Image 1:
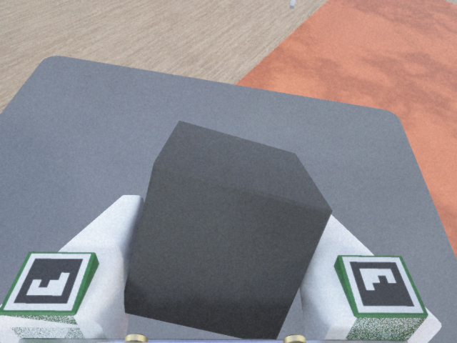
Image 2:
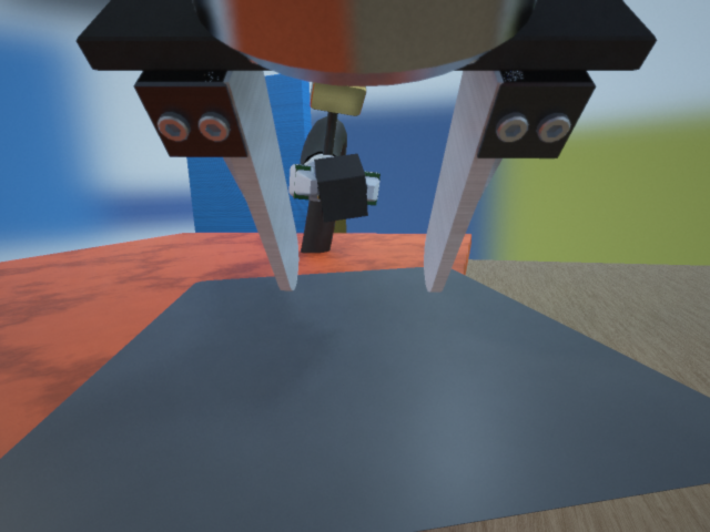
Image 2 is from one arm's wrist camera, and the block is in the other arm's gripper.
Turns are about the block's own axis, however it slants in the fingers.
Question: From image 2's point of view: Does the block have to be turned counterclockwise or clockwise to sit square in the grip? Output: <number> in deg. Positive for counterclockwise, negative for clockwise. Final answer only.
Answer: -15
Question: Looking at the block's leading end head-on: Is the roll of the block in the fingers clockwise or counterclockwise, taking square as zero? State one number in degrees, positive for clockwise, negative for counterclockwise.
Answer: -15
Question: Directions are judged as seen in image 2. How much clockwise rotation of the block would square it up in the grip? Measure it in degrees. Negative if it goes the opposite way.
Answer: 15
